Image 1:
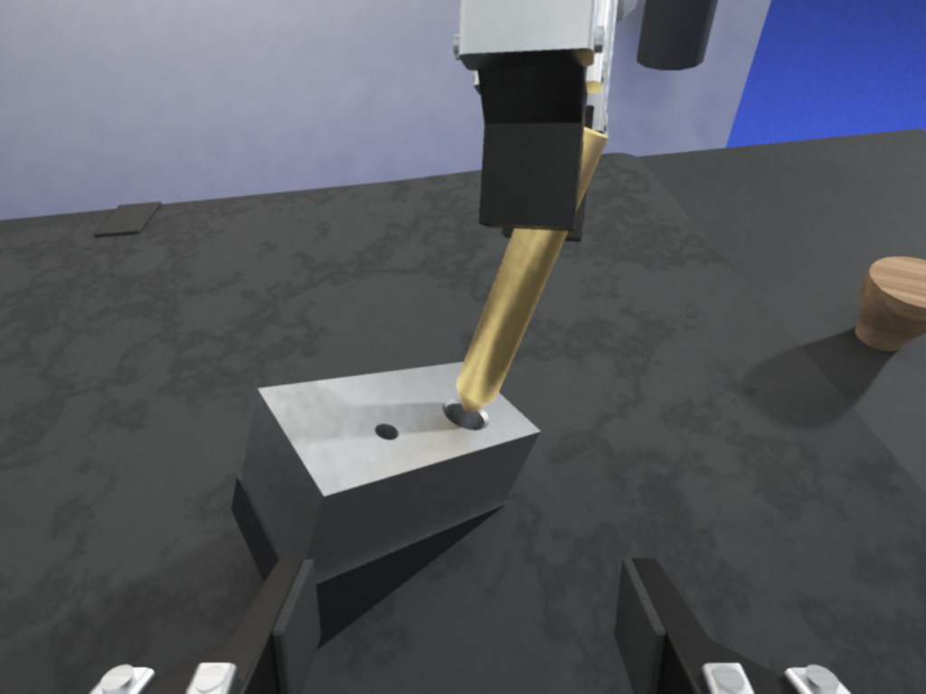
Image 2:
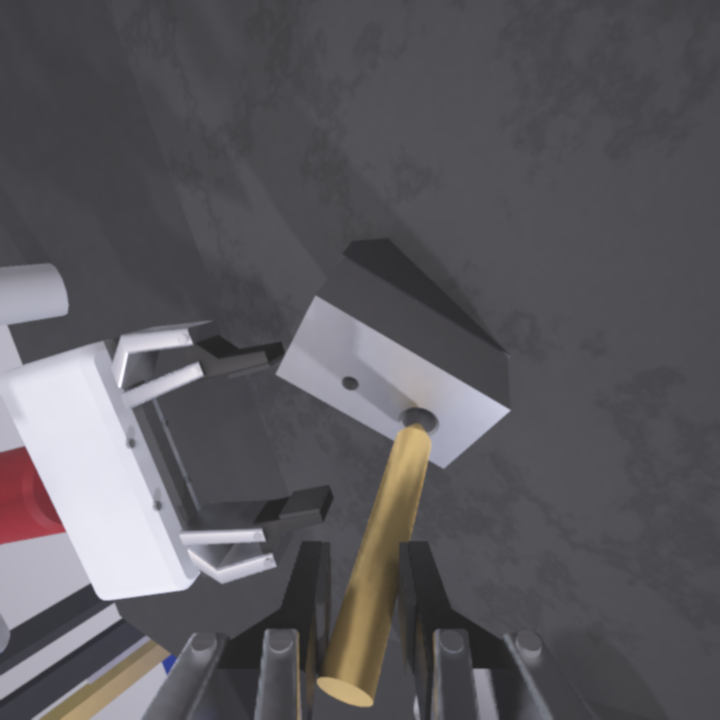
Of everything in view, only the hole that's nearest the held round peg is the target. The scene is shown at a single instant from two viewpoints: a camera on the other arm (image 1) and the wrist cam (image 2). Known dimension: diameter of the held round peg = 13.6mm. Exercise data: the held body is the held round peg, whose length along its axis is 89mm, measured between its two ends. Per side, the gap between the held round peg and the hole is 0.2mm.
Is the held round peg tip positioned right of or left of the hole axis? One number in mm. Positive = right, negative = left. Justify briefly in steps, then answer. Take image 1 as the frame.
Tip at (468, 408), hole at (465, 413)
Gap along the axis ≈ 2.3 mm
Pushed straight in, it lands at (466, 414)
Its miss has a component of 0.4 px right
Scale that way ≈ 3.05 px/mm
Offset = 0.4 / 3.05 = 0.1 mm
Final answer: 0.1
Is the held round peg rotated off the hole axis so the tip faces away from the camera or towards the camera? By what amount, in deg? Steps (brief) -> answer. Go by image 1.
If it were straight, the held round peg would be seen about 58° from end-on
It's seen about 55° from end-on
Its rear end leans 58 - 55 = 3° towards the camera, so its tip points away from the camera
Final answer: away, 3°
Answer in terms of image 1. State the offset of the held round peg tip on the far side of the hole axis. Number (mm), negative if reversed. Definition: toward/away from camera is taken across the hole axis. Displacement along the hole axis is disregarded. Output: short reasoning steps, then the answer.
Image 1: tip at (468, 408), hole at (465, 413)
Image 2: tip at (417, 426), hole at (418, 422)
Let g be the gap along the axis, d the offset away from image 1's camera, and s the offset to the right in image 1
s ≈ 0.1 mm
In image 1 it looks 1.9 mm out along the axis: 0.84 g + 0.54 d = 1.9
In image 2 it looks 0.0 mm across the axis (right is positive): 0.97 d + 0.23 s = 0.0
Solving: g = 2.3 mm, d = 0.0 mm
Final answer: 0.0
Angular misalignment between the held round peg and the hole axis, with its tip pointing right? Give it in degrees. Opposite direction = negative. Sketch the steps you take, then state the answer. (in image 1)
Tip at (468, 408)
50 mm back along its center line: (523, 272)
If it were straight, that would be at (526, 270)
The difference has a component of 2.3 px left
At about 3.56 px/mm, that's 2.3 / 3.56 = 0.6 mm
Its rear end leans asin(0.6 / 50) = 1° that way, so its tip points right
Final answer: 1
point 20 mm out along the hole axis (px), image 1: (487, 363)
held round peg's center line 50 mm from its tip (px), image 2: (386, 540)
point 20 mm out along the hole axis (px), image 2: (410, 460)
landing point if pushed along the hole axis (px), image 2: (418, 422)
